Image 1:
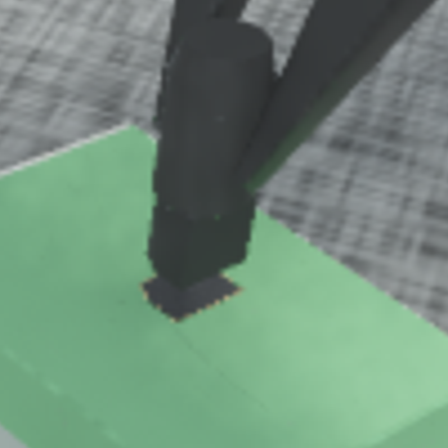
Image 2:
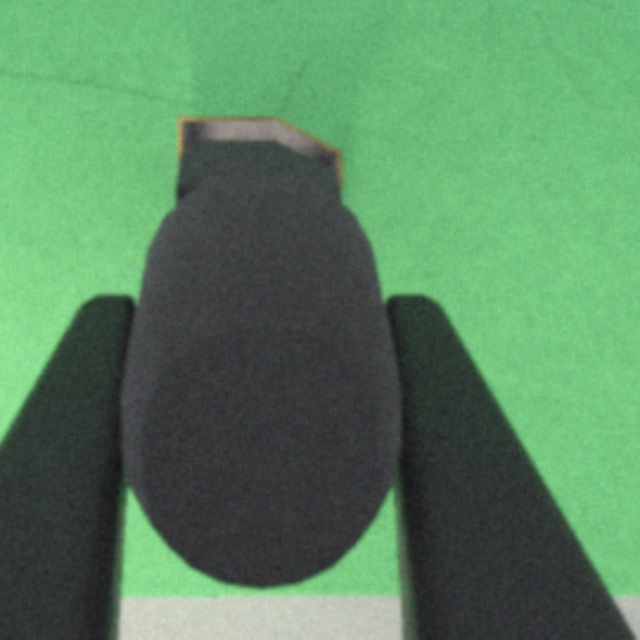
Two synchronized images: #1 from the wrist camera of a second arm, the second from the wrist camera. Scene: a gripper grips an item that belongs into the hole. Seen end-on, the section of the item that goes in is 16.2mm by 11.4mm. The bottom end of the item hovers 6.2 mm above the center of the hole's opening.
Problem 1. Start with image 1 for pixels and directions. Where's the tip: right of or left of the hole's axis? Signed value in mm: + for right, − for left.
-0.2
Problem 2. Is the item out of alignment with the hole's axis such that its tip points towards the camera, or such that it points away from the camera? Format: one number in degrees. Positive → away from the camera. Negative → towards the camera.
0
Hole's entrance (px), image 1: (187, 289)
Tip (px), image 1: (191, 261)
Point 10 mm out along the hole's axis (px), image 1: (195, 242)
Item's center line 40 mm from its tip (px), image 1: (225, 58)
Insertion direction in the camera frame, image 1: [-0.12, 0.74, 0.66]
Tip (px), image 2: (260, 245)
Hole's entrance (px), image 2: (259, 227)
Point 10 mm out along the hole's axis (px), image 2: (259, 262)
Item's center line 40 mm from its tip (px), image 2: (261, 436)
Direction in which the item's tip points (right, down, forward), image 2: [0.00, -0.15, 0.99]
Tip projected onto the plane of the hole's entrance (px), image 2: (260, 224)
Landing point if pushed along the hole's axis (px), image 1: (186, 289)
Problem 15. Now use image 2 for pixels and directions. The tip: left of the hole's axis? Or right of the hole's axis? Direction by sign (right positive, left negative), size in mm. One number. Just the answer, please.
0.0
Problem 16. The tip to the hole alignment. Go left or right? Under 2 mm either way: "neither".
neither
